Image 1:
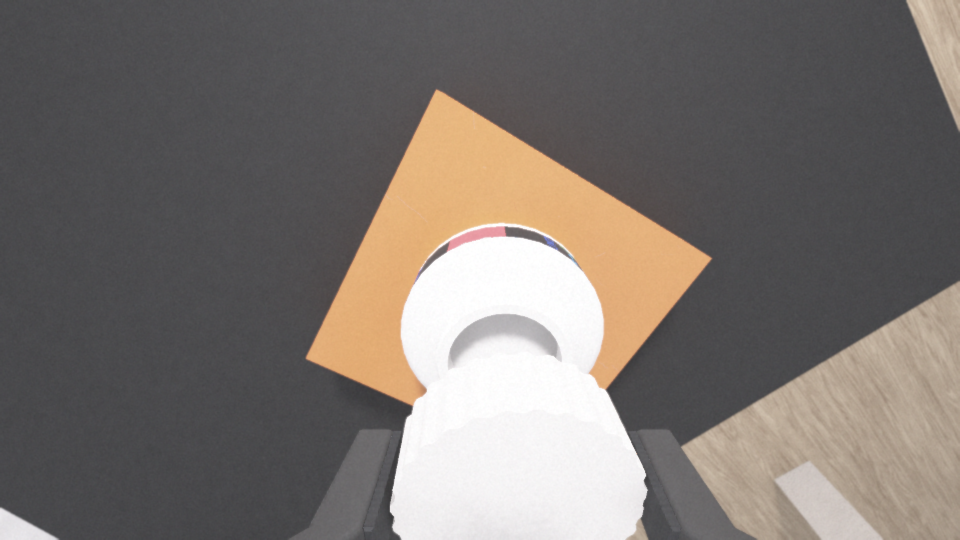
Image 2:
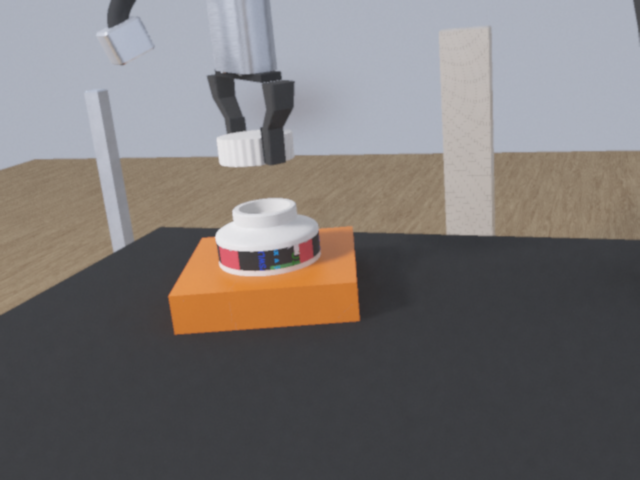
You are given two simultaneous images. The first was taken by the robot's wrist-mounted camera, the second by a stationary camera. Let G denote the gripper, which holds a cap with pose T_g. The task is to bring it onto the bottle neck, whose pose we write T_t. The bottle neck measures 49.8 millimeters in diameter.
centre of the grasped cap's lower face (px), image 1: [511, 442]
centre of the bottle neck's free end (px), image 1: [504, 364]
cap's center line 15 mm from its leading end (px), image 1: [518, 492]
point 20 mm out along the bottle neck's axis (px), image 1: [507, 402]
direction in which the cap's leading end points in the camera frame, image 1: [-0.05, -0.38, 0.92]
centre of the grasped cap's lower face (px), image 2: [257, 159]
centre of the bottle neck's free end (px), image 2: [264, 206]
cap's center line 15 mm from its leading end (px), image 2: [255, 140]
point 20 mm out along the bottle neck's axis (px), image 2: [261, 181]
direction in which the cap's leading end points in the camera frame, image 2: [0.08, 0.96, 0.25]
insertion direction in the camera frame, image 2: [0.09, 0.95, 0.30]
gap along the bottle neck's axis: 37.5 mm
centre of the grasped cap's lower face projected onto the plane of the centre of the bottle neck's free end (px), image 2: [262, 206]
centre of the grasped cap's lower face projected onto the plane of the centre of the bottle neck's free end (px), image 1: [505, 361]
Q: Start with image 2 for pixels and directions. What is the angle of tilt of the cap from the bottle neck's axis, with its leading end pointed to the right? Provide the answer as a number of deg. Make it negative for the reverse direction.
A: -1
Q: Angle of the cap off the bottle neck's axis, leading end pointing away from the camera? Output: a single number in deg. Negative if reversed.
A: -3
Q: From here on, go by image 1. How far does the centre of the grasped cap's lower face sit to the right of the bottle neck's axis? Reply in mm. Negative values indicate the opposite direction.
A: 0.2
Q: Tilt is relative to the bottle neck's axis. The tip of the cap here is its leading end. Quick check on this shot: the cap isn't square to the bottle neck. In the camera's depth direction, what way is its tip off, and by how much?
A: Toward the camera, 2°
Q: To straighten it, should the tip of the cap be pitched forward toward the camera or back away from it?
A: The tip should be pitched back away from the camera.
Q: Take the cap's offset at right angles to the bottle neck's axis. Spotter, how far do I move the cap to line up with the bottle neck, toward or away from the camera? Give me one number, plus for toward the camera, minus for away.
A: -1.2 mm
